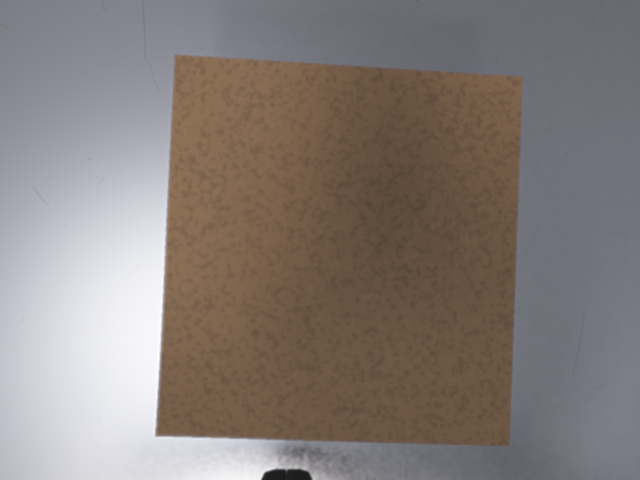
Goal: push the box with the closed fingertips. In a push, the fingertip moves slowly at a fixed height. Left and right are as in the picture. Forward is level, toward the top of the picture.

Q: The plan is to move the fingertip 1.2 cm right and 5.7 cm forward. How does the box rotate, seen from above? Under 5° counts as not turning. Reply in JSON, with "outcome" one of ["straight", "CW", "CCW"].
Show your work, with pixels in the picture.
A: The push goes from (286, 476) to (333, 254).
In the picture, it goes mostly up.
The center of mass is at (333, 252).
The push's line passes through the center of mass.
Pushing up, through the center of mass, slides it with almost no turn.
Answer: {"outcome": "straight"}
